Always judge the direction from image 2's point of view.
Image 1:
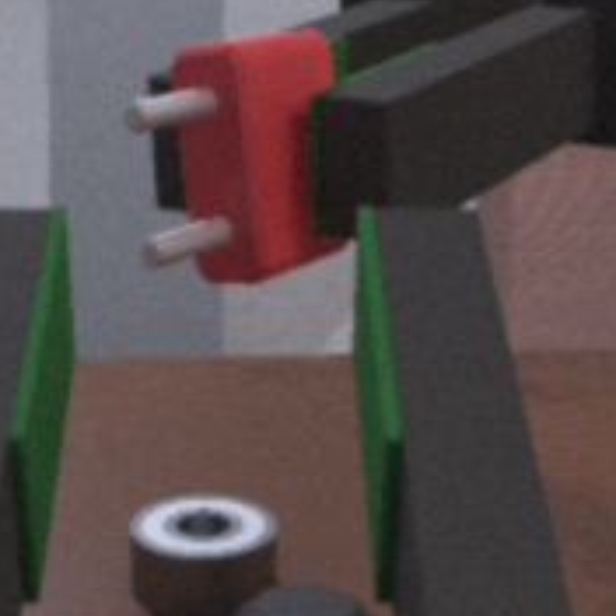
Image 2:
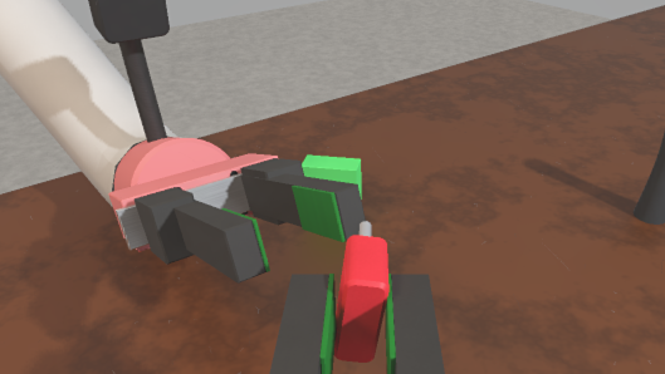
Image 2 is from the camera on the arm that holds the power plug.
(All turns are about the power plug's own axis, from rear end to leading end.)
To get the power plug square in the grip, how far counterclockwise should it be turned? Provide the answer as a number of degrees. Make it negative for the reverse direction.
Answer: +8
